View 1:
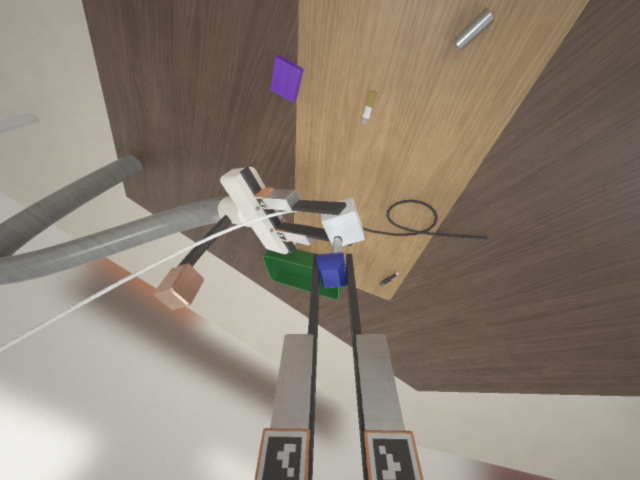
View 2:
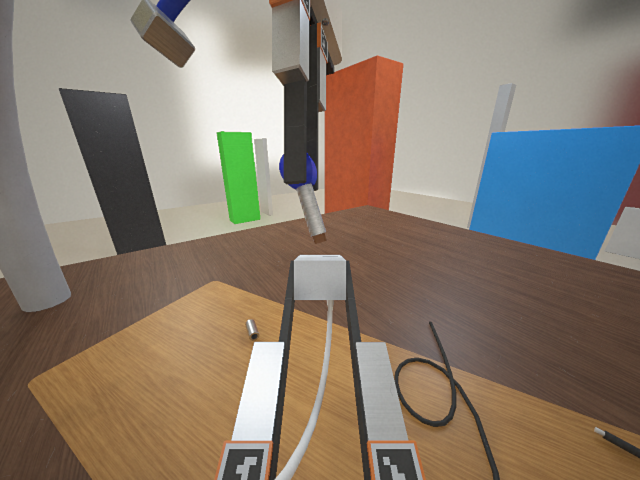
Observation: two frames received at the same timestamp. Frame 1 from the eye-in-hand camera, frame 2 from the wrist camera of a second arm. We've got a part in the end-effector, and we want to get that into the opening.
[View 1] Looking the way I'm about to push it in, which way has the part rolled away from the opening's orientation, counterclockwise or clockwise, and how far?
Clockwise, 10°.
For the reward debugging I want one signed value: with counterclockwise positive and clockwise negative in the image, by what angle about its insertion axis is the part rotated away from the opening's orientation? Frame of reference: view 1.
-10°
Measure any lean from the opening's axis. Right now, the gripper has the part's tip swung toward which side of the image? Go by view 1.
Right
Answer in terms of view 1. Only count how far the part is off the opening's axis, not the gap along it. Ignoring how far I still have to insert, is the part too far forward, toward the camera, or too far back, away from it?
It's too far forward.
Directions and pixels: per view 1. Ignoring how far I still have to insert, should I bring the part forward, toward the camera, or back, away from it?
I should bring it back.
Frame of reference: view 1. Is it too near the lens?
Yes
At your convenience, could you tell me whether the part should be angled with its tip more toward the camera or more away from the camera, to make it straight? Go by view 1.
Toward
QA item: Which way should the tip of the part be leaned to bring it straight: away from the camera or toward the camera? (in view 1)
The tip should be leaned 16° toward the camera.
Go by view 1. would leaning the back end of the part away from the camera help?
yes
